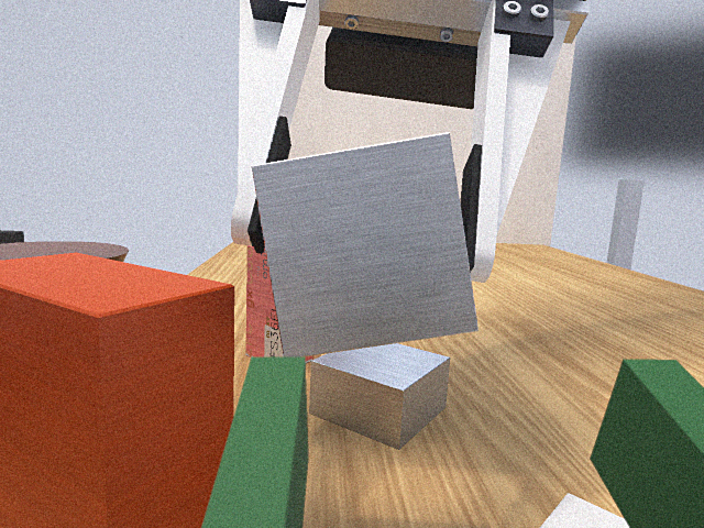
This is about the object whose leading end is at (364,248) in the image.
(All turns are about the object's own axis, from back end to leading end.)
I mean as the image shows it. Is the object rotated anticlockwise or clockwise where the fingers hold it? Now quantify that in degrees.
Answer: 18° anticlockwise
